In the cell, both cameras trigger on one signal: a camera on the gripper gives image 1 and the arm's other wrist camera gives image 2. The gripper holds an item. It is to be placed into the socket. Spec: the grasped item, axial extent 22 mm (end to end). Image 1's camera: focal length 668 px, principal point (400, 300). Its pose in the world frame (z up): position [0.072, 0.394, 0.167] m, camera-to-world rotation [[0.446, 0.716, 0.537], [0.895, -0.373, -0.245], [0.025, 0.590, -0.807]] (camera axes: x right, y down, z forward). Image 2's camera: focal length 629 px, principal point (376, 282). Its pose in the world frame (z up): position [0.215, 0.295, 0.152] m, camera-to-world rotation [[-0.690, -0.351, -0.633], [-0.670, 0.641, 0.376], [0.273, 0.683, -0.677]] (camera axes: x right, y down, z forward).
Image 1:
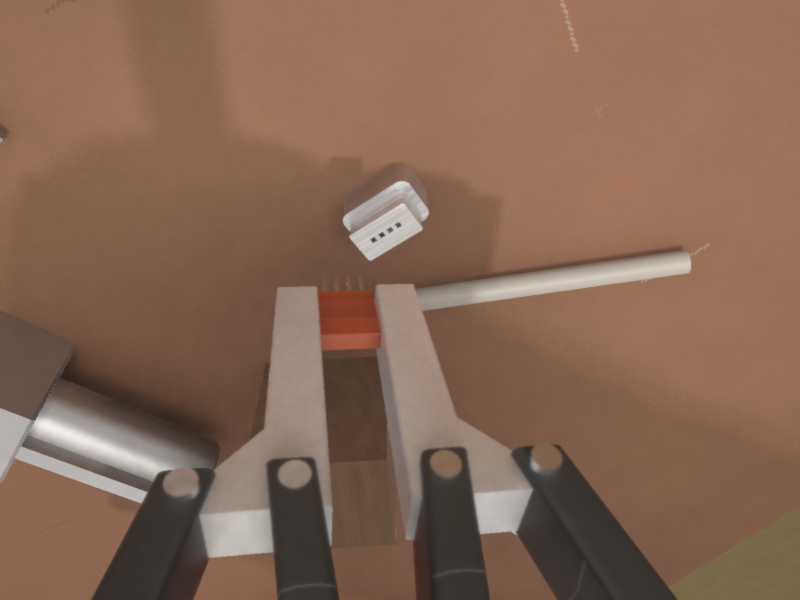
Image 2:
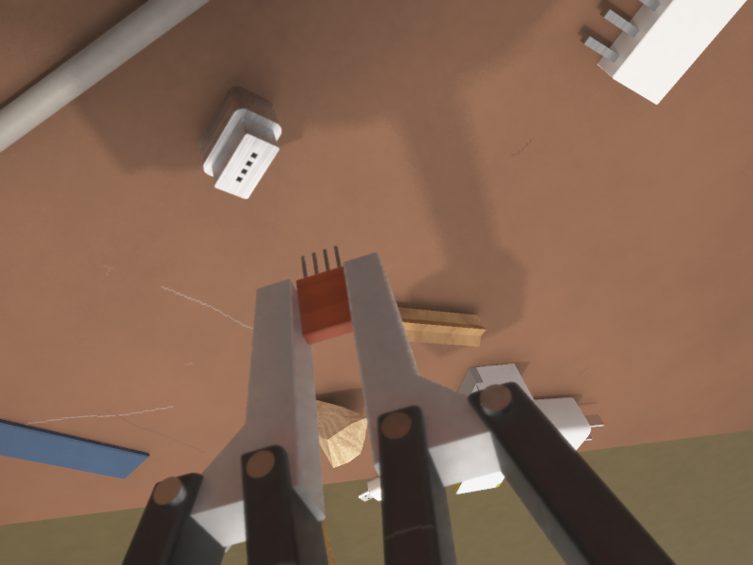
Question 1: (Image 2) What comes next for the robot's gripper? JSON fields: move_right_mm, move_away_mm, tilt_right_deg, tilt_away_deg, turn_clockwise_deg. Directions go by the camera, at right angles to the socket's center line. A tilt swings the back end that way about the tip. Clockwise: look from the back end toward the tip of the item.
{"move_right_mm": -10.8, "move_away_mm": -4.9, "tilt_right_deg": 6, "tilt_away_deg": -4, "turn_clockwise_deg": -38}
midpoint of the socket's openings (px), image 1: (385, 232)
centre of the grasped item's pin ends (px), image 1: (341, 278)
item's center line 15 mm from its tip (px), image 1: (347, 319)
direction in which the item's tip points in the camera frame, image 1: [-0.15, -0.55, 0.82]
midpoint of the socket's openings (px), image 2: (246, 167)
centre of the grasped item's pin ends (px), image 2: (319, 252)
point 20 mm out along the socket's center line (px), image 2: (258, 217)
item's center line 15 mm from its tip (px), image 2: (327, 304)
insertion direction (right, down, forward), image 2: [-0.27, -0.68, 0.68]
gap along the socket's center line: 30.9 mm
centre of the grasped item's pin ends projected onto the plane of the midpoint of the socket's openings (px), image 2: (293, 172)
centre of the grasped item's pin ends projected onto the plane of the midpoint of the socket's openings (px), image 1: (347, 208)

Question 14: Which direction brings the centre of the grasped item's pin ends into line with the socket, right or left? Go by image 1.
right

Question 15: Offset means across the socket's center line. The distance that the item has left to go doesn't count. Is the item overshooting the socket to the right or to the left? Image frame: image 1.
left
